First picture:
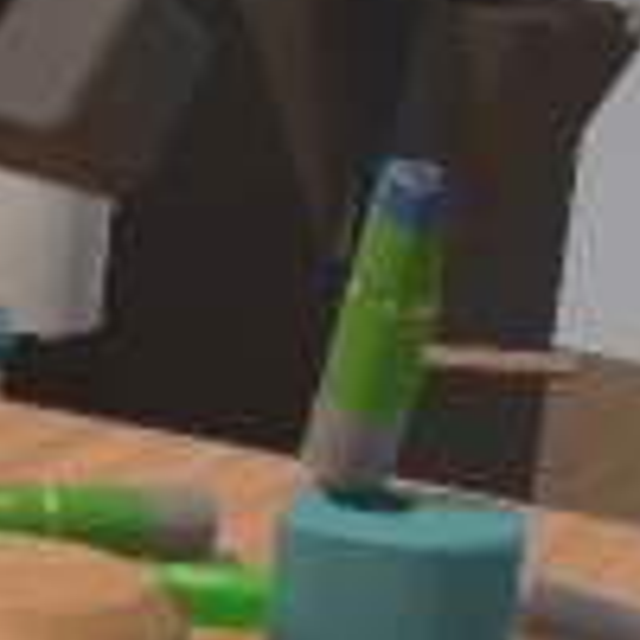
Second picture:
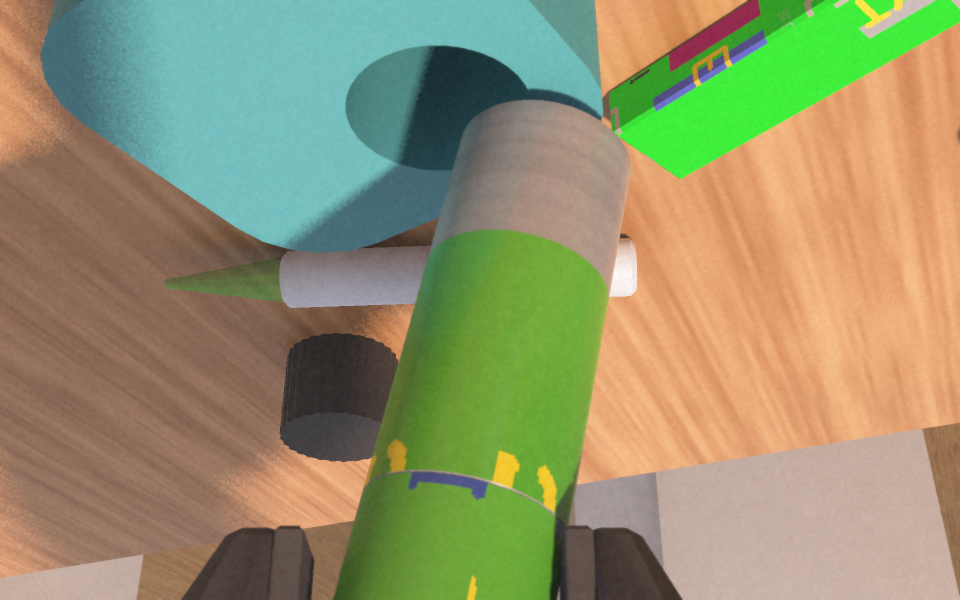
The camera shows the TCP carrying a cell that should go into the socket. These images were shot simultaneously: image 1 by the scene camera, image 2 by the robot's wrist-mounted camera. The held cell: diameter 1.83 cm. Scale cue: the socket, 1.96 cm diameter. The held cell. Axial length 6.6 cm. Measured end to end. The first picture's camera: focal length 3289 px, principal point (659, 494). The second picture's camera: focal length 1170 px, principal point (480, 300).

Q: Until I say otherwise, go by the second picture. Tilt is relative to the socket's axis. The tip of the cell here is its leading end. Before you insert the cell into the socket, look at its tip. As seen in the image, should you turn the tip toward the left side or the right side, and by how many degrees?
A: The left side, 11.6 degrees
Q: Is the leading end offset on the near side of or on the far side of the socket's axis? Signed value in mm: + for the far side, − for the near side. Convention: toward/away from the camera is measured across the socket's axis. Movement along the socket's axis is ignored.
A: 4
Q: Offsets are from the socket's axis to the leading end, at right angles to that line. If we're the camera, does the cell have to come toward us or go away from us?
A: toward us
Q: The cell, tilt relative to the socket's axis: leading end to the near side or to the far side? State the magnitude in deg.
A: Far side, 1.2°
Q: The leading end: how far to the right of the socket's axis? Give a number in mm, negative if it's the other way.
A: 11
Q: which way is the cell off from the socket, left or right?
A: right
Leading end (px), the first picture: (344, 472)
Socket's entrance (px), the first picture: (370, 501)
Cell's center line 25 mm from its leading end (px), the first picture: (375, 360)
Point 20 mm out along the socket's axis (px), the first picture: (382, 404)
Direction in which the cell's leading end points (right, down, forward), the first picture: [-0.29, 0.89, 0.35]
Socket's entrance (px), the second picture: (439, 112)
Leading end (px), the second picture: (545, 158)
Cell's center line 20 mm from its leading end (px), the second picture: (510, 314)
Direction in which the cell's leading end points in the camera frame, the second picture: [0.20, -0.82, 0.54]
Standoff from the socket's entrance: 3 mm
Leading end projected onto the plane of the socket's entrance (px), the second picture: (544, 137)
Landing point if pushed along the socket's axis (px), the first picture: (342, 485)
